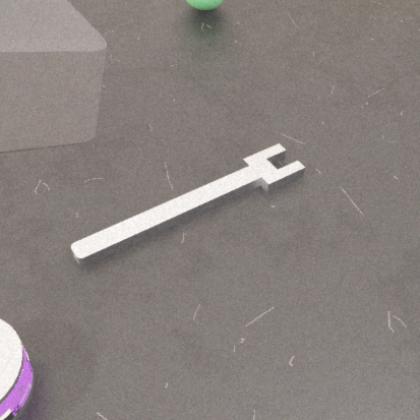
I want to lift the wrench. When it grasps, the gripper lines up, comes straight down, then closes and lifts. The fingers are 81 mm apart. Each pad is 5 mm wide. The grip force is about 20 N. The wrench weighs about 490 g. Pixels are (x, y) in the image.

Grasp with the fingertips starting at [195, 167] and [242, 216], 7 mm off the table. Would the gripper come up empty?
No
